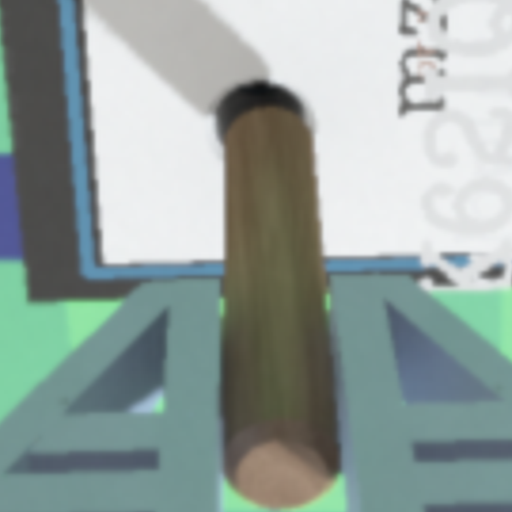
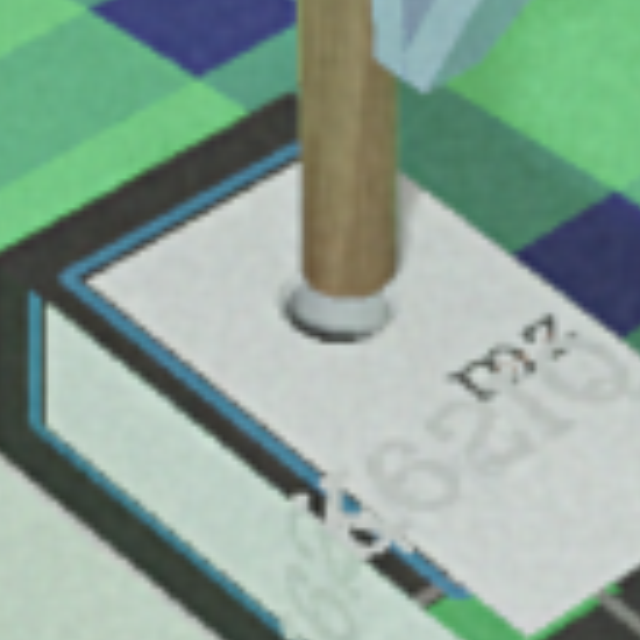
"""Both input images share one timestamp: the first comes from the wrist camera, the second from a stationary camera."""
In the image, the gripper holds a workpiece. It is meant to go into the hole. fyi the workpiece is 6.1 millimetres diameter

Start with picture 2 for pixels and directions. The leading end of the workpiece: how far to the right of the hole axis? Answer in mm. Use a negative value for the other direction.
0.6
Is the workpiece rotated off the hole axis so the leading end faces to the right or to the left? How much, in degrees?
right, 2°
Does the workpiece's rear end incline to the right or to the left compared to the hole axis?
left
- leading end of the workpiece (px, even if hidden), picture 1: (269, 141)
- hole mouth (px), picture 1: (260, 126)
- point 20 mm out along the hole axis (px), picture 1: (268, 297)
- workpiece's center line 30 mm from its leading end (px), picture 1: (281, 457)
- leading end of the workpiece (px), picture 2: (349, 275)
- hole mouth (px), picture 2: (338, 301)
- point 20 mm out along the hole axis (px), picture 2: (349, 62)
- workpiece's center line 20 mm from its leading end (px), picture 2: (348, 38)
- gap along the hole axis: 2.5 mm
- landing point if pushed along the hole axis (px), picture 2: (347, 303)
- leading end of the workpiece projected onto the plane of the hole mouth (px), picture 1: (268, 122)
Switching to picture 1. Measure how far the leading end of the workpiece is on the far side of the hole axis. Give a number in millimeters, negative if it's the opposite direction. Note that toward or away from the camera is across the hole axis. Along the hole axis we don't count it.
-0.3
